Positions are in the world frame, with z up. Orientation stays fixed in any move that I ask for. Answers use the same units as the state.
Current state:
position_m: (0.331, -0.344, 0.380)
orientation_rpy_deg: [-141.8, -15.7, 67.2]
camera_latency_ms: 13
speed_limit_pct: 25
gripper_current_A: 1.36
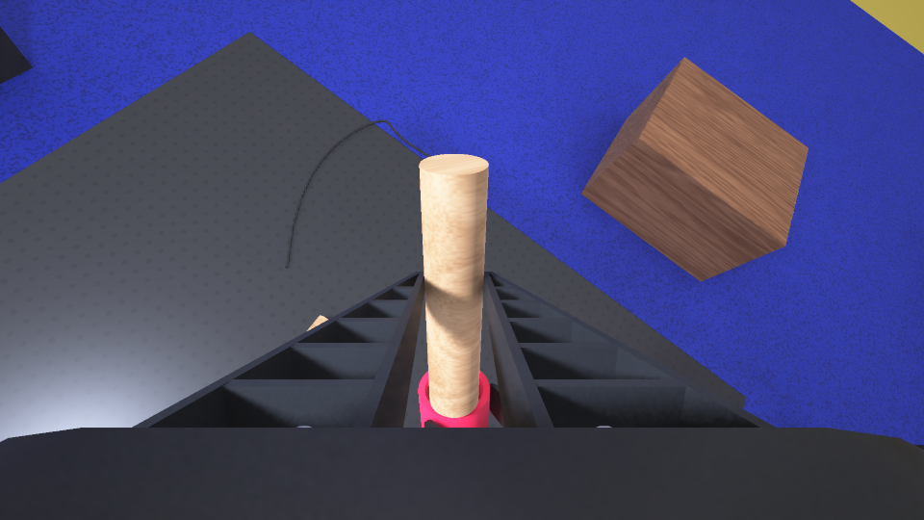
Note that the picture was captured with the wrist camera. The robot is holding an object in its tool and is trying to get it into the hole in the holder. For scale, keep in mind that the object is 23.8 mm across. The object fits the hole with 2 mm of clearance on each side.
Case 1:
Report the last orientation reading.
[-141.8, -15.7, 67.2]
